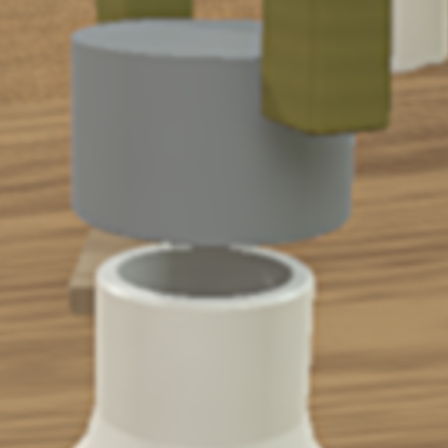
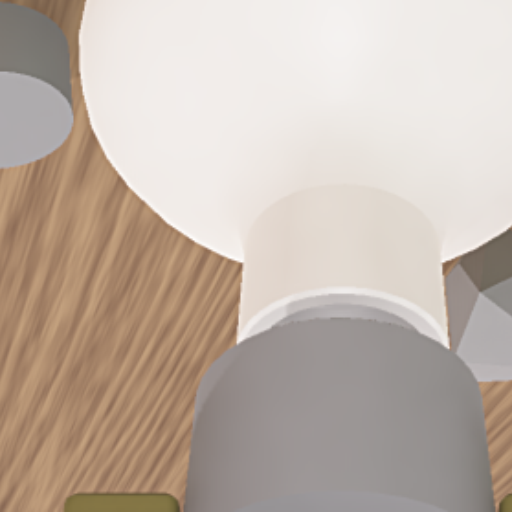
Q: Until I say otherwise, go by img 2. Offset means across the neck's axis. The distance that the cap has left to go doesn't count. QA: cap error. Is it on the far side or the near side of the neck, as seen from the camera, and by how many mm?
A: Near side, 1 mm
